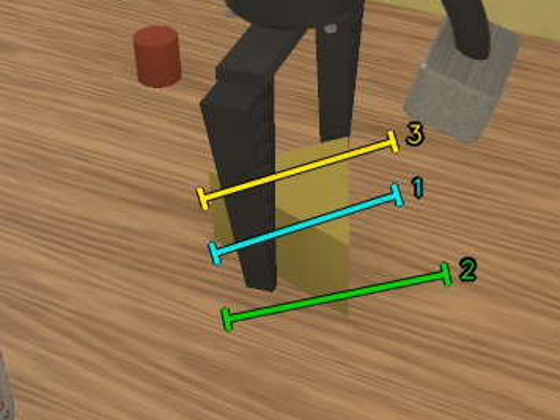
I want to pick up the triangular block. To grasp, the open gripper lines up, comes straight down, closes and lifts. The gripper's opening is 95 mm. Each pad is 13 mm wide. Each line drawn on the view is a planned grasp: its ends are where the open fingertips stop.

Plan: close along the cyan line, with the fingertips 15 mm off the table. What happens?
It's held firmly, and lifts cleanly.
